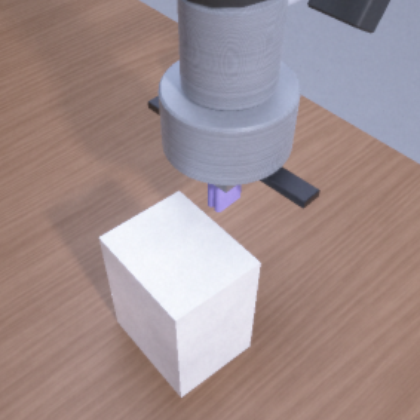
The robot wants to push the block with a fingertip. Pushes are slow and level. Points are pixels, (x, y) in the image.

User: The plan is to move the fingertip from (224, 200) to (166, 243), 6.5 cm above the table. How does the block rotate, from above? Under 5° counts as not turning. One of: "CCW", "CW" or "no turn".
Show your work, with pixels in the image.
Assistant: In the image, it goes mostly left.
The center of mass is at (180, 296). Projected to the push's height, it's at (179, 278).
The push's line passes above the center of mass.
Pushing left, above the center of mass, turns it counterclockwise.
Answer: CCW
